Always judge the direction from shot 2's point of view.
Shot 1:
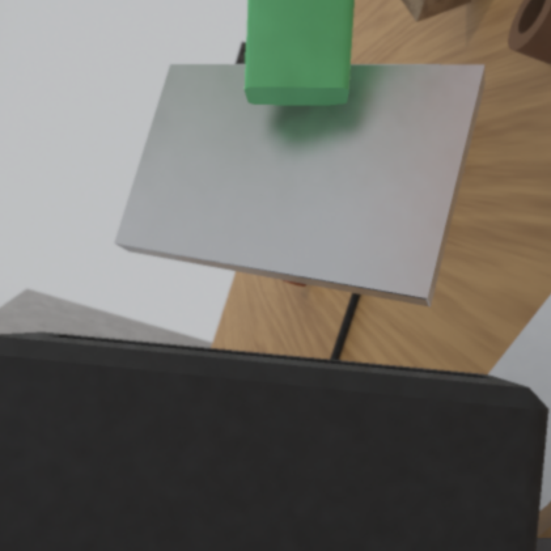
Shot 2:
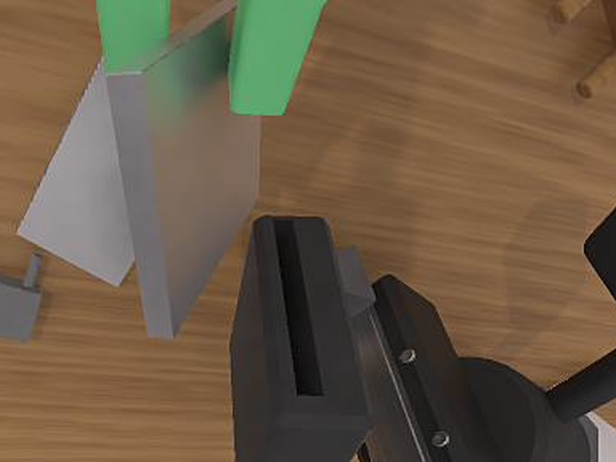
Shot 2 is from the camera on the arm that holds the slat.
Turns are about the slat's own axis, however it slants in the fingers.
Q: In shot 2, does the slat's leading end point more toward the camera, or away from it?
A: Away
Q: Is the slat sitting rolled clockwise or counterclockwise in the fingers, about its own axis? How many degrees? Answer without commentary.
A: 20° clockwise
